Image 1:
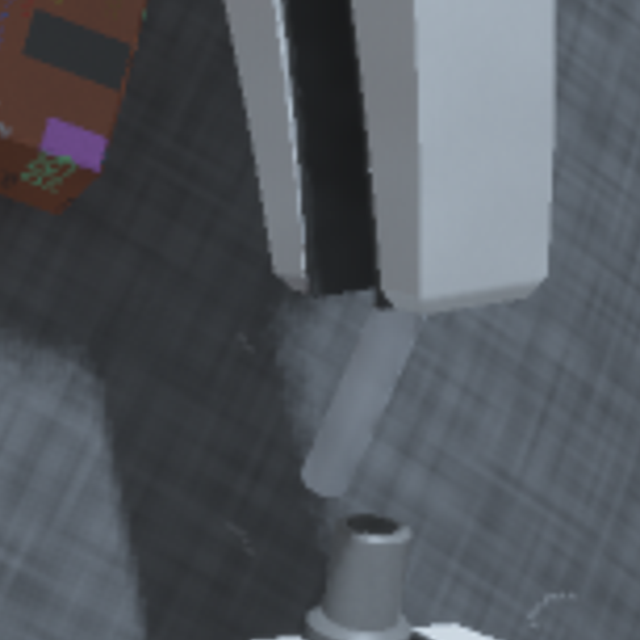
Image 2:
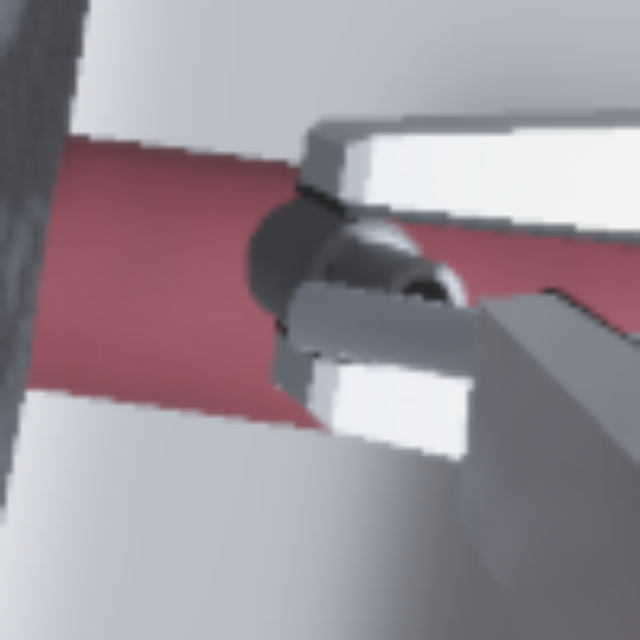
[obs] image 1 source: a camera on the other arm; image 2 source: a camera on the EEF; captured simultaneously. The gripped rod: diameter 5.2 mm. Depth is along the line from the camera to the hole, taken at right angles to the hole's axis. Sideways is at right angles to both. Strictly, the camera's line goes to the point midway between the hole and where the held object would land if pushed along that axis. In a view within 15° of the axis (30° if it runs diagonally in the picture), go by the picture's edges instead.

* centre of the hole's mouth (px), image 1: [373, 525]
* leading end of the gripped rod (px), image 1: [324, 479]
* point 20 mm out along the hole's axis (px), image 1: [395, 320]
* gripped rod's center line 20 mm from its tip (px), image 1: [392, 327]
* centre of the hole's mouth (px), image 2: [423, 311]
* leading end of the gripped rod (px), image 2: [308, 315]
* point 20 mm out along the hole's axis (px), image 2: [554, 367]
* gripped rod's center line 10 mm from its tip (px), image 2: [416, 334]
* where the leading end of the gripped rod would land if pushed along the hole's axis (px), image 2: [300, 311]
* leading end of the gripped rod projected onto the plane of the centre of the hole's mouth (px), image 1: [322, 492]
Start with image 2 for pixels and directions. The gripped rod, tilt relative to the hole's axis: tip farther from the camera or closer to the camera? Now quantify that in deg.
closer, 25°
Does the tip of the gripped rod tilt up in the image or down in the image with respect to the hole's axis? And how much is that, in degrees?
down, 11°
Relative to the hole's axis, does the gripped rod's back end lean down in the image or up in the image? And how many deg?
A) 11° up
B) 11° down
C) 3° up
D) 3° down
A
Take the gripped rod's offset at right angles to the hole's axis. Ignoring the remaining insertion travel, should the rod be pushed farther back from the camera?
Yes.
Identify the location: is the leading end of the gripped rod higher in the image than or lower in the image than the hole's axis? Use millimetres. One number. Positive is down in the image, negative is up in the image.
3.8
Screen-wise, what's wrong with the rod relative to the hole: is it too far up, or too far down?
It's too far down on the screen.
